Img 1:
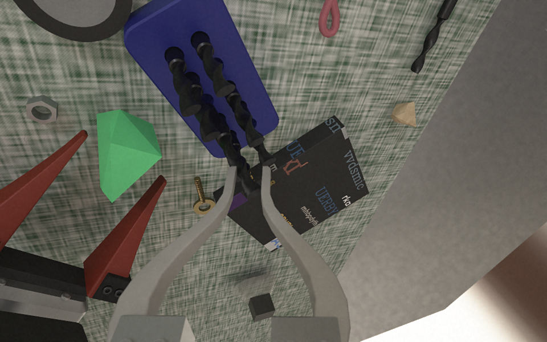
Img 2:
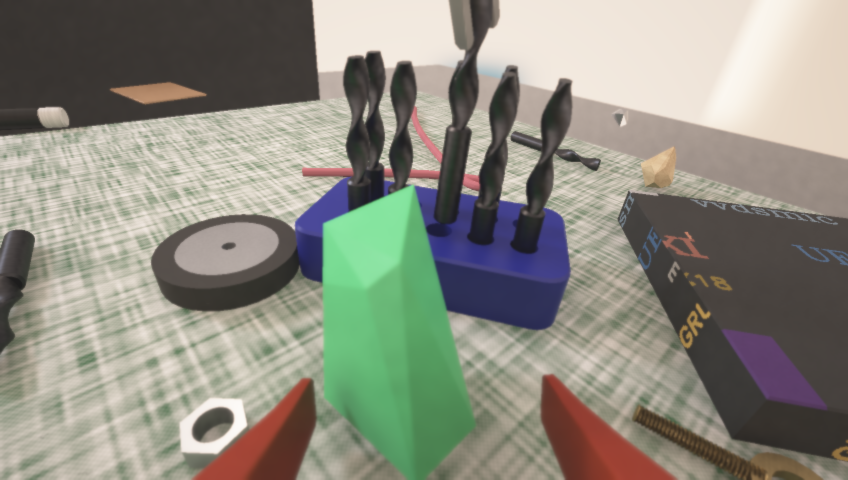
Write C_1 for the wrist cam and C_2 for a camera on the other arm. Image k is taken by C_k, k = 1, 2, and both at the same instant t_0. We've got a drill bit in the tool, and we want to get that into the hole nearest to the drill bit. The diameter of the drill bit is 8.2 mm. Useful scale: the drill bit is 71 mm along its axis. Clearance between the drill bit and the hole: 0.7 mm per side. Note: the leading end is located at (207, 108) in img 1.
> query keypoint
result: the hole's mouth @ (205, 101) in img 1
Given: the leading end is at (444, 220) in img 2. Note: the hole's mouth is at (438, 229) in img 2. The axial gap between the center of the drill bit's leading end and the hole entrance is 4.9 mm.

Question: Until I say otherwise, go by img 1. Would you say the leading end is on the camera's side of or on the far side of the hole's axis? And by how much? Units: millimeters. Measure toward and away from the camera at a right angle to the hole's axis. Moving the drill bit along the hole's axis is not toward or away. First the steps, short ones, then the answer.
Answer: Img 1: leading end at (207, 108), hole at (205, 101)
Img 2: leading end at (444, 220), hole at (438, 229)
Let g be the gap along the axis, d the offset away from img 1's camera, and s the offset to the right in img 1
s ≈ -0.5 mm
In img 1 it looks 4.2 mm out along the axis: 0.51 g + 0.86 d = 4.2
In img 2 it looks 3.6 mm out along the axis: 0.86 g - 0.19 d + 0.48 s = 3.6
Solving: g = 4.9 mm, d = 2.0 mm
Answer: 2.0 mm to the far side
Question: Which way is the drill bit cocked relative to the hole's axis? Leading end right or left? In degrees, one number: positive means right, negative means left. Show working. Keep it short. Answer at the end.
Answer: Leading end at (207, 108)
50 mm back along its center line: (237, 162)
If it were straight, that would be at (228, 164)
The difference has a component of 8.7 px right
At about 2.19 px/mm, that's 8.7 / 2.19 = 4.0 mm
Its tail end leans asin(4.0 / 50) = 5° that way, so its leading end points left
Answer: -5
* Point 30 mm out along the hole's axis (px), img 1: (216, 130)
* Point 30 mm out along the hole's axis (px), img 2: (447, 148)
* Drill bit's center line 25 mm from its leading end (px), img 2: (455, 149)
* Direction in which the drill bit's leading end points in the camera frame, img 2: [-0.12, 0.87, 0.48]
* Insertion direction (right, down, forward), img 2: [-0.07, 0.84, 0.54]
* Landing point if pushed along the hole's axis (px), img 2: (443, 232)
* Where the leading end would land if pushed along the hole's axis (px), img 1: (205, 104)
